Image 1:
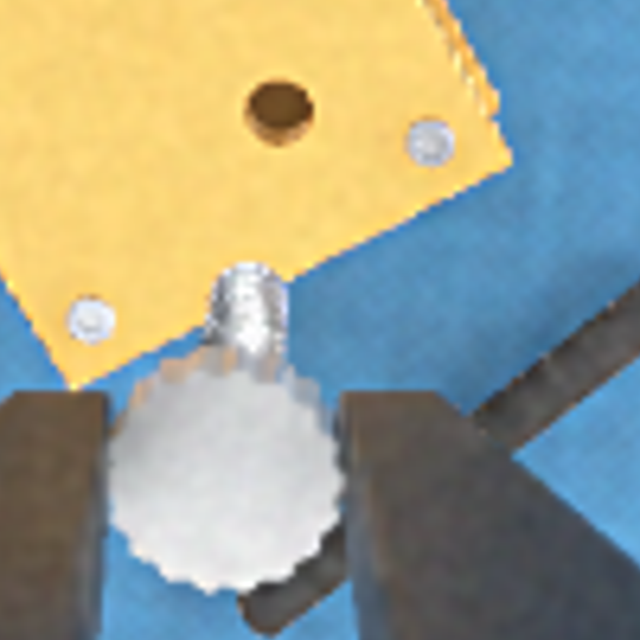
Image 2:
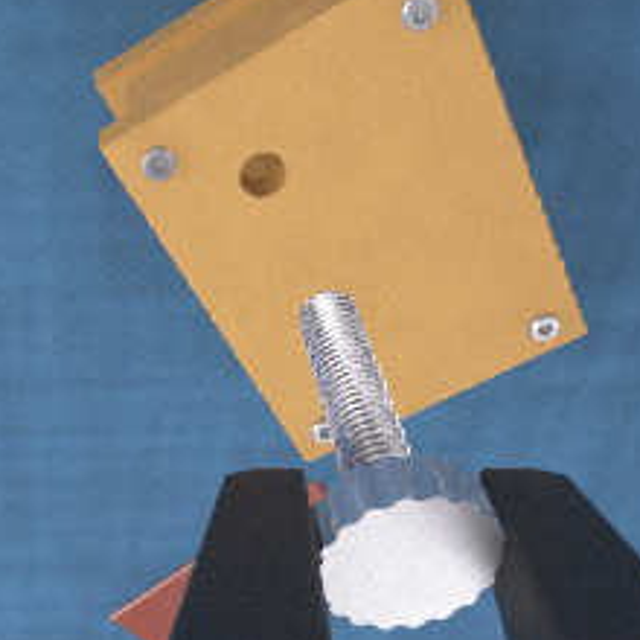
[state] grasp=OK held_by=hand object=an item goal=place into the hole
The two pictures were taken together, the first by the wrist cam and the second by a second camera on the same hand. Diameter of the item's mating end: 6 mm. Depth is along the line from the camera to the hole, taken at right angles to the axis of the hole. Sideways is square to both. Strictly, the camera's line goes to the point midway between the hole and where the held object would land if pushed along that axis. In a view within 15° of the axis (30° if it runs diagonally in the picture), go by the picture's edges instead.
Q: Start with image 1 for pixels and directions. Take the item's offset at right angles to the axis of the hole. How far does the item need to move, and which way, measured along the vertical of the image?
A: 4.2 mm toward the top
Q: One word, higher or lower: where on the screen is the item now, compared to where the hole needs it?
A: lower
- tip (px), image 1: [249, 298]
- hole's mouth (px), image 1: [279, 112]
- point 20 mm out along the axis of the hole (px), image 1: [269, 172]
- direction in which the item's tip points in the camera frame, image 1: [0.07, -0.35, 0.93]
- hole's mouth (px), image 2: [263, 175]
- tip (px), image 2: [327, 314]
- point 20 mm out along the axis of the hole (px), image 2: [287, 252]
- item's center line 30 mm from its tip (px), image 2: [396, 524]
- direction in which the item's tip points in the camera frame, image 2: [-0.05, -0.67, 0.74]
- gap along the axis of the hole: 39.7 mm
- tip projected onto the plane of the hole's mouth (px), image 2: [269, 143]
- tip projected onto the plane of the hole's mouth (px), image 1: [272, 157]
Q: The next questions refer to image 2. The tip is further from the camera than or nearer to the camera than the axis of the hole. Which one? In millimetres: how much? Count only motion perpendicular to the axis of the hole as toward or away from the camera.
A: nearer, 3.8 mm
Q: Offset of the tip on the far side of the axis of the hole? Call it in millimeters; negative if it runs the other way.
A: -3.8
